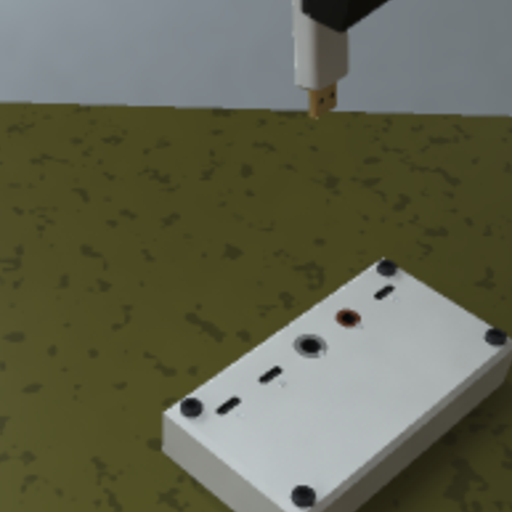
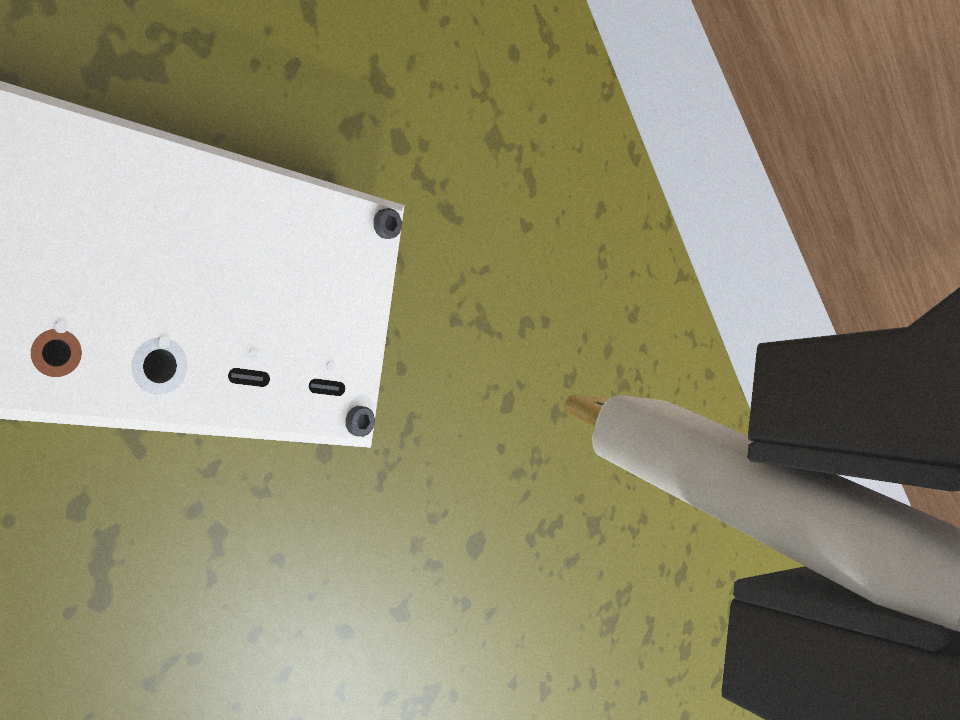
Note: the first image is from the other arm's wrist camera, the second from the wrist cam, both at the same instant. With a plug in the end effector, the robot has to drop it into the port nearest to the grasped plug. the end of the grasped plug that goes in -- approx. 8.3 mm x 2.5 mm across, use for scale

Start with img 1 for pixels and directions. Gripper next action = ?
Swing the plug's tail end 10 degrees to the right and 10 degrees nearer to the camera, pivoting on its tip. Shift the plug 3.0 mm to the left. Then guide it straight in.
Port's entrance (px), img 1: (270, 375)
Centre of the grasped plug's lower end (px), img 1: (323, 111)
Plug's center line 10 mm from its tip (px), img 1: (321, 66)
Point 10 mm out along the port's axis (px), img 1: (274, 350)
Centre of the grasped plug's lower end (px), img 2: (588, 405)
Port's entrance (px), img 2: (249, 377)
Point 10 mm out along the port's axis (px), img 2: (275, 381)
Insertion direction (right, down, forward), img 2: [-0.66, -0.05, 0.75]
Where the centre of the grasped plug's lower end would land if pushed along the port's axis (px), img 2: (243, 363)
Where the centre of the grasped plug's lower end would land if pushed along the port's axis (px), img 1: (280, 376)
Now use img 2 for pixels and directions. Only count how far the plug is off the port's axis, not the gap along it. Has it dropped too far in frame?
No
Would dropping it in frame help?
Yes
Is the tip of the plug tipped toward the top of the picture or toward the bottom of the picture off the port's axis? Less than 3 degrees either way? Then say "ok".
Up
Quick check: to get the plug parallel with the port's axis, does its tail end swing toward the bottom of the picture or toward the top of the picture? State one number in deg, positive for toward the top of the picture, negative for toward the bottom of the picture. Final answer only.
14
